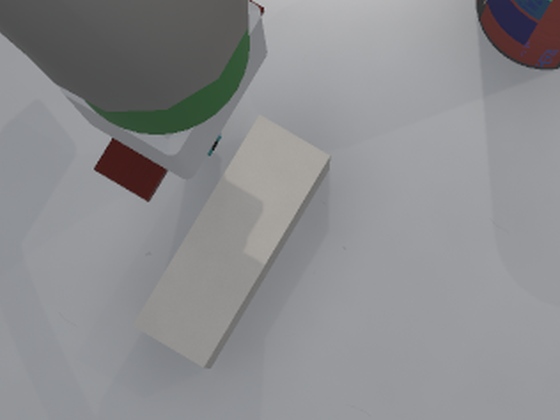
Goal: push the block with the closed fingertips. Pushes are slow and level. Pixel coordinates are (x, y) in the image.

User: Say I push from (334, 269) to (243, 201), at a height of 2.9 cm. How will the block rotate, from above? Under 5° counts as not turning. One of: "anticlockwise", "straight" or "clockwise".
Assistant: anticlockwise
